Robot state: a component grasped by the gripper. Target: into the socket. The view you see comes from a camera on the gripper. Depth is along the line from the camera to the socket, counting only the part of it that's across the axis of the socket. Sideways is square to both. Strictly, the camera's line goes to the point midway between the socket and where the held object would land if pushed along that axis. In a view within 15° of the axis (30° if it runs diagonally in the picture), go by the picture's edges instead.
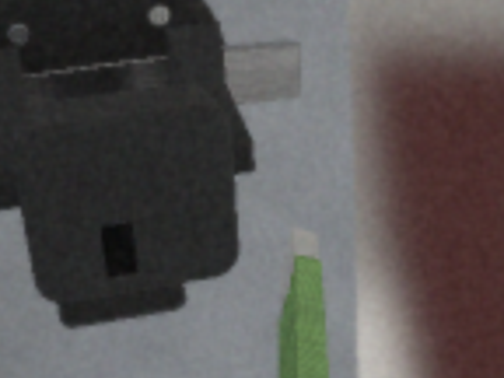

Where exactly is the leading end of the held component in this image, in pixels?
[298, 251]

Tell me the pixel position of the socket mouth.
[119, 250]

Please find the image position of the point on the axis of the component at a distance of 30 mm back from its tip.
[300, 363]

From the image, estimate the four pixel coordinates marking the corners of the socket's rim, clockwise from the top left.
[100, 227], [132, 222], [138, 272], [107, 277]

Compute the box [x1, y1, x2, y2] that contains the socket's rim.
[100, 222, 138, 277]

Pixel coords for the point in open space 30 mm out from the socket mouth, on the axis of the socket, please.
[145, 349]

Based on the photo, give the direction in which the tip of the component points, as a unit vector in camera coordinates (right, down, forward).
[-0.02, -0.49, 0.87]

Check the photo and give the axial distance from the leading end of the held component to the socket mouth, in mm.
9 mm

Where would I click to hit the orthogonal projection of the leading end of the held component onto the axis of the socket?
[126, 276]

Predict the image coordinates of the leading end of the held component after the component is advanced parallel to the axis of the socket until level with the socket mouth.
[281, 227]

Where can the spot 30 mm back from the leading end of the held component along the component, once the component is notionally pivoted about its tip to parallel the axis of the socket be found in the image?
[372, 352]

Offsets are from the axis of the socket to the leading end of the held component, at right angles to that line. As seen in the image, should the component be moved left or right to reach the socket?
Left

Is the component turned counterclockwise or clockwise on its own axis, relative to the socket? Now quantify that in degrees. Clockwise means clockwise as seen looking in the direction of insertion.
clockwise, 15°

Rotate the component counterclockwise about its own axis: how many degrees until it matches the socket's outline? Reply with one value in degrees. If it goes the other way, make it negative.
15

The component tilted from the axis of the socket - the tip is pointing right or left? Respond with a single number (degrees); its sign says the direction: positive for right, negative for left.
17

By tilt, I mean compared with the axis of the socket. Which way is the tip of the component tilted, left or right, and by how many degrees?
Right, 17 degrees
